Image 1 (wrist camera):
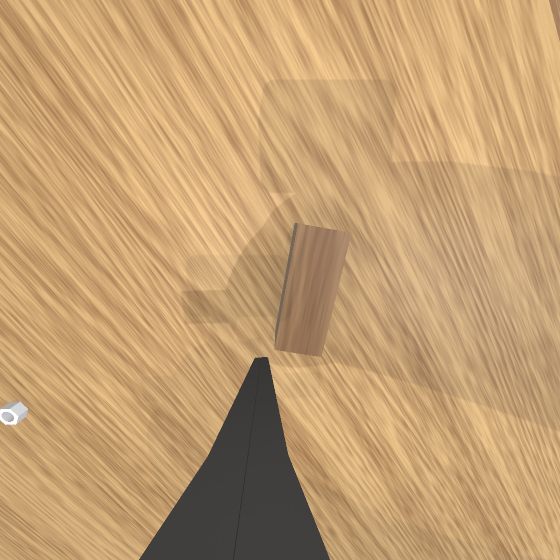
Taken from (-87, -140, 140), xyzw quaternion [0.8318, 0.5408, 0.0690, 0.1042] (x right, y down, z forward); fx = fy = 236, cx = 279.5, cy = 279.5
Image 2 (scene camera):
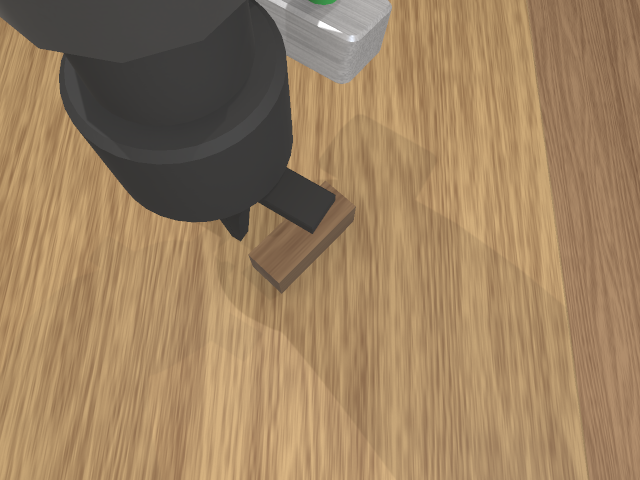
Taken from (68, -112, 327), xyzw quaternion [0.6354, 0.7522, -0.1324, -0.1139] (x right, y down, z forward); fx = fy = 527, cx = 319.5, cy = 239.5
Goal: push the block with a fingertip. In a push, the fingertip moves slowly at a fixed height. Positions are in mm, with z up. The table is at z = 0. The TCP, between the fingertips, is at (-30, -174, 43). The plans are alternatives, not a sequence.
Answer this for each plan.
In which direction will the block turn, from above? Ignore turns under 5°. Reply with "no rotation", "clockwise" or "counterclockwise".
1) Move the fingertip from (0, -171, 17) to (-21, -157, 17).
no rotation
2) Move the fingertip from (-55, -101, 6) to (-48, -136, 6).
counterclockwise
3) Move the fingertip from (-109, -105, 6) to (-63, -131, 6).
no rotation
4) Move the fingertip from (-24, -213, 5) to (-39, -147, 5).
counterclockwise
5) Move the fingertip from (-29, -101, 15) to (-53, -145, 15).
counterclockwise
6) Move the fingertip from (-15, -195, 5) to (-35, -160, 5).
counterclockwise
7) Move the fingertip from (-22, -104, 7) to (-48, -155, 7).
clockwise
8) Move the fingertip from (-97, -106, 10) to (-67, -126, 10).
no rotation
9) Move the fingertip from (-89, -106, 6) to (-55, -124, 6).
clockwise
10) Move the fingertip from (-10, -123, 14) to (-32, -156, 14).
clockwise
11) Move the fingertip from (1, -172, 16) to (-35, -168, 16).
clockwise
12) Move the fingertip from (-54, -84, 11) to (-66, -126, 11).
counterclockwise
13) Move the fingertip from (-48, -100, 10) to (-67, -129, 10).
counterclockwise
